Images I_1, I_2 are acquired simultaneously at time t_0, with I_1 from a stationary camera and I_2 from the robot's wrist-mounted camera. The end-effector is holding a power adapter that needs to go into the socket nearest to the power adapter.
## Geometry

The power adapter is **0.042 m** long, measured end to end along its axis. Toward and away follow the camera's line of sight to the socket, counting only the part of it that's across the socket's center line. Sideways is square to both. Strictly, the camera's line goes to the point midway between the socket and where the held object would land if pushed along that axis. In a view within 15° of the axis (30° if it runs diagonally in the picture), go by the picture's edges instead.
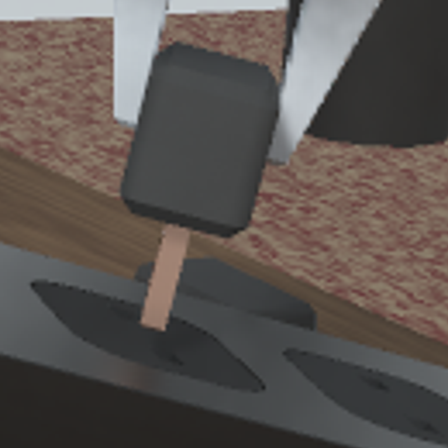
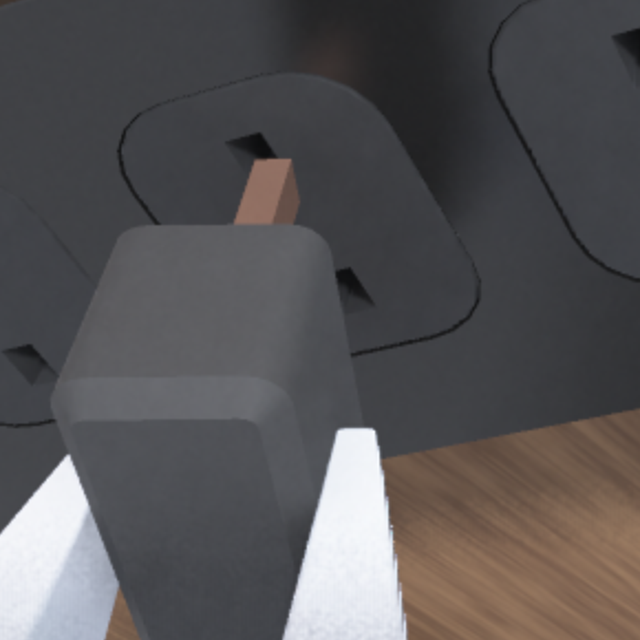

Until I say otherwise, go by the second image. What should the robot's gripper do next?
Swing the power adapter's back end 5° left, pivoting on its leading end. Roll it 21° counterclockwise, as seen from its back end. Then guide it straight in.
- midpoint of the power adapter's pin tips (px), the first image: [154, 313]
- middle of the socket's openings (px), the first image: [146, 335]
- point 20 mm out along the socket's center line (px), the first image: [187, 221]
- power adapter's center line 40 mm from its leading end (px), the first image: [217, 77]
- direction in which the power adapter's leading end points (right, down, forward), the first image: [-0.25, 0.95, 0.16]
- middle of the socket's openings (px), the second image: [303, 228]
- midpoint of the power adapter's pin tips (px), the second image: [293, 249]
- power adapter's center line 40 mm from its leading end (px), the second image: [212, 543]
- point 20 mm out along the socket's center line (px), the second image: [253, 353]
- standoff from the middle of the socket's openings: 3.8 mm
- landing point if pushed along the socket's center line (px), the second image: [302, 227]
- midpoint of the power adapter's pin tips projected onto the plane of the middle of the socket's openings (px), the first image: [146, 335]
